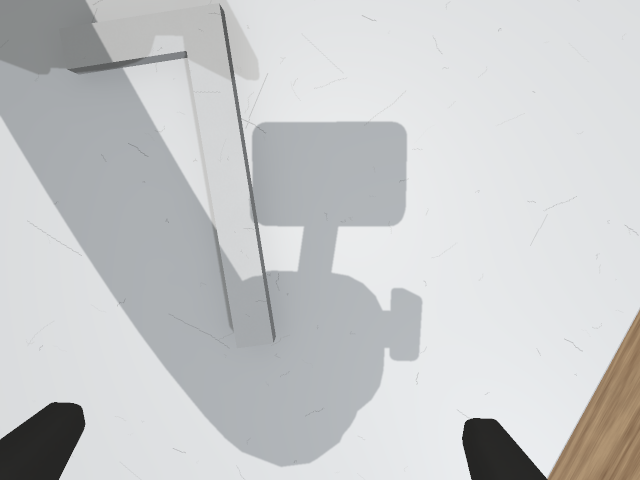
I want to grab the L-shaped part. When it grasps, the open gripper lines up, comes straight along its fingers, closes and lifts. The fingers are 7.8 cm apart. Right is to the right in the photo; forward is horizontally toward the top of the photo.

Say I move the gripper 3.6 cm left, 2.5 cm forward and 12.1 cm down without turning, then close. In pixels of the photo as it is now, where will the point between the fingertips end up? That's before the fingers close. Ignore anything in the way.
(224, 237)

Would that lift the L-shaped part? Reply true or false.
true
